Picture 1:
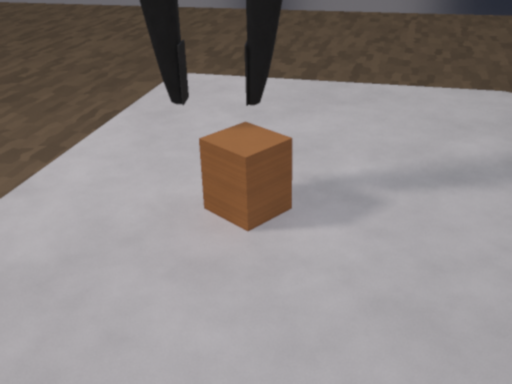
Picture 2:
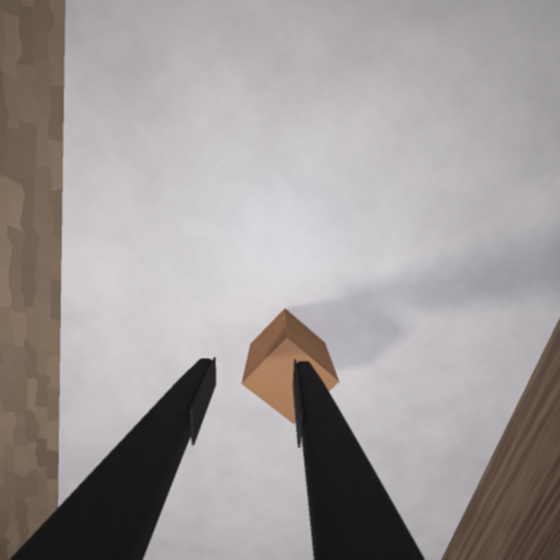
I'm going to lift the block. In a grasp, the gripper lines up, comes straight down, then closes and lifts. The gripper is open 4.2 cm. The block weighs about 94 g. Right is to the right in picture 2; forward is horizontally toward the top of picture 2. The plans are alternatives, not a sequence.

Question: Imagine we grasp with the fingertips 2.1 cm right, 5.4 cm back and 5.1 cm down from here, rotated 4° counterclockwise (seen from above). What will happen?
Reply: It slips out as the fingers close.

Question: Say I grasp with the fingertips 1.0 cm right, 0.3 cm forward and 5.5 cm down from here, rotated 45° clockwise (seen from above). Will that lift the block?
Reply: No.

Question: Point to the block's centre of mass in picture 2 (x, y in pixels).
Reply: (288, 360)
